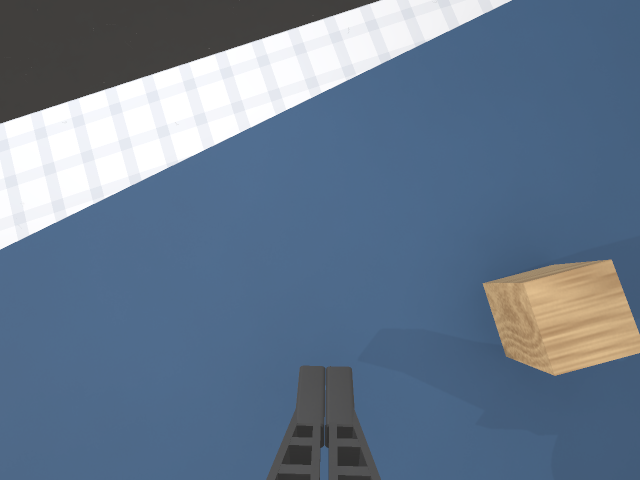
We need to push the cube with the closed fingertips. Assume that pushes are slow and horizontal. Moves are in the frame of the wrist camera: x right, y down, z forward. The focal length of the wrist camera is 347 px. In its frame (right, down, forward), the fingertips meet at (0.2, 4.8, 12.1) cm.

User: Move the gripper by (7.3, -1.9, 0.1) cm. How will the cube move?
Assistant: It slides along with almost no turn.

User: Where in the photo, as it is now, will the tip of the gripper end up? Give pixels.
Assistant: (532, 322)

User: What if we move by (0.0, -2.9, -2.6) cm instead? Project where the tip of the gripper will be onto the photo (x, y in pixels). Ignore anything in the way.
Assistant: (327, 309)
